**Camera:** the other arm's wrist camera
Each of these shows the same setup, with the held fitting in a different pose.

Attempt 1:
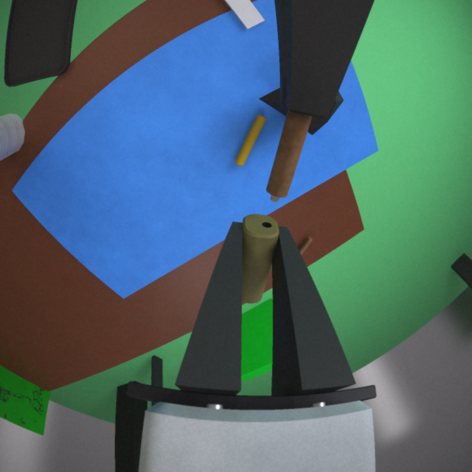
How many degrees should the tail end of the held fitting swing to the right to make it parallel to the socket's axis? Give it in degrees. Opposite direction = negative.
-5
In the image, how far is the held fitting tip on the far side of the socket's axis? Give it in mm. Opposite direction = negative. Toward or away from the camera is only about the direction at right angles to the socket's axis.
6.8
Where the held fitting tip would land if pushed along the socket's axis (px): (270, 218)
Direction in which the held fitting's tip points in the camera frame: [-0.19, 0.79, 0.58]
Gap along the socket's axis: 11.6 mm

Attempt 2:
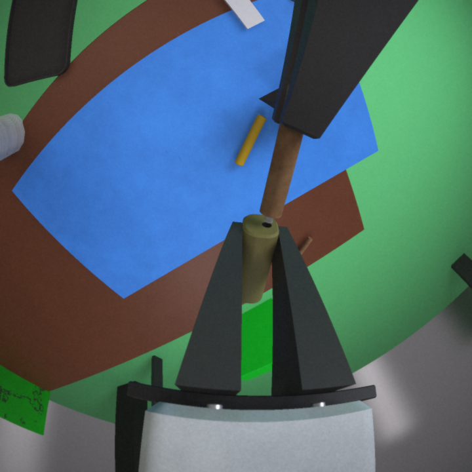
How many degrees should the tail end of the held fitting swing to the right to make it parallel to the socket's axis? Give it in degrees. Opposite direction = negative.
-3
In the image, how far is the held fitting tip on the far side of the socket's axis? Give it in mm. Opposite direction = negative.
-1.4
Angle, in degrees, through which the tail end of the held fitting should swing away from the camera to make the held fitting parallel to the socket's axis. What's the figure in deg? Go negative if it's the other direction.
-5
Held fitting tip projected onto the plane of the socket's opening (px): (267, 226)
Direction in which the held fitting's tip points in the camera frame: [-0.17, 0.84, 0.52]
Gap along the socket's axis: 3.3 mm

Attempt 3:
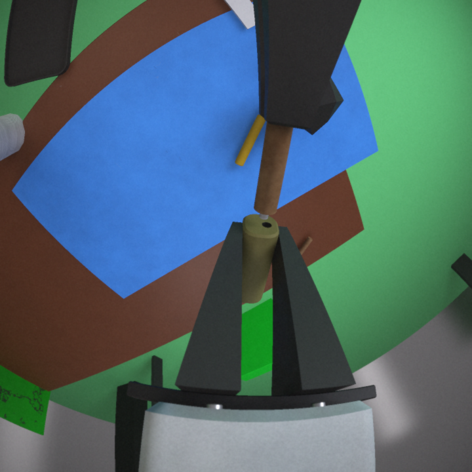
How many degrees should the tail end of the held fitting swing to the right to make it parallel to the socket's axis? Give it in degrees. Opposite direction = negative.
0
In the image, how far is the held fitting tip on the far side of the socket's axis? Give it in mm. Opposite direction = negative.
-3.3
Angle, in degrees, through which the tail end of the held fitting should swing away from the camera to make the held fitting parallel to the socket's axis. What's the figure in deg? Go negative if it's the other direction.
0
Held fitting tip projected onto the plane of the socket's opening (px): (261, 227)
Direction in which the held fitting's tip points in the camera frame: [-0.10, 0.80, 0.59]
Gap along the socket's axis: 6.1 mm
